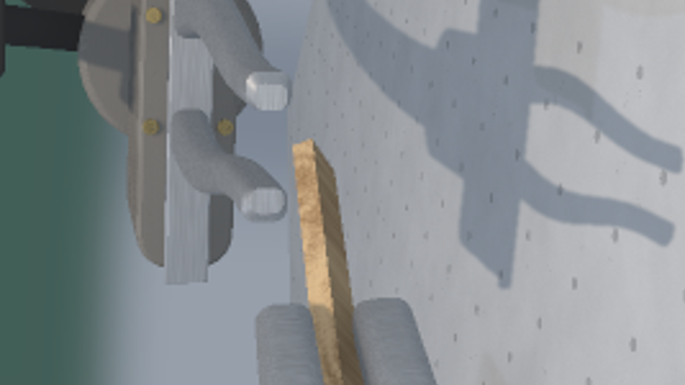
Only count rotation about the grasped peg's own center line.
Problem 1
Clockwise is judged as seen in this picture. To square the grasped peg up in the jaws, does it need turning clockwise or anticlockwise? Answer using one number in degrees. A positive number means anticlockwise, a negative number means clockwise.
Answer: -26

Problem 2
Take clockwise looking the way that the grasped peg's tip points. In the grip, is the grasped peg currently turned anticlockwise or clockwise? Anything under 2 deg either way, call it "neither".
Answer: Anticlockwise
